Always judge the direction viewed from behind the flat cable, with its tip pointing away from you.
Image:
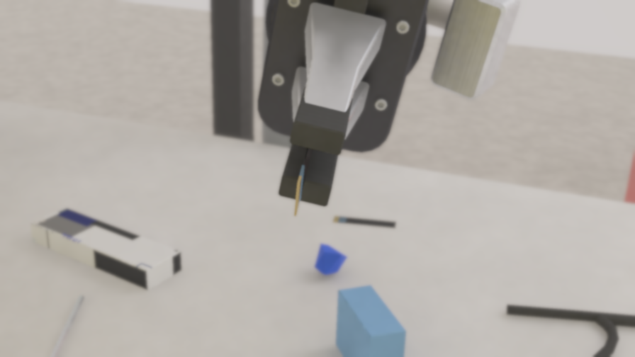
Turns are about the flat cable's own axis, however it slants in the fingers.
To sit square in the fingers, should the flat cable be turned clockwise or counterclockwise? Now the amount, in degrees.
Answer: 6 degrees counterclockwise
